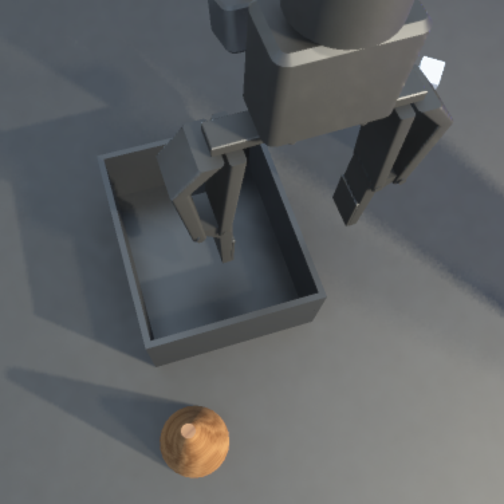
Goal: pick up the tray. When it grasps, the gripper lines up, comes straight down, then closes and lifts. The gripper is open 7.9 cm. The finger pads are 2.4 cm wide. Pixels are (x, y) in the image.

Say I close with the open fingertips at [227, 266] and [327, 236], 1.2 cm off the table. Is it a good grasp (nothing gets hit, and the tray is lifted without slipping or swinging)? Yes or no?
Yes
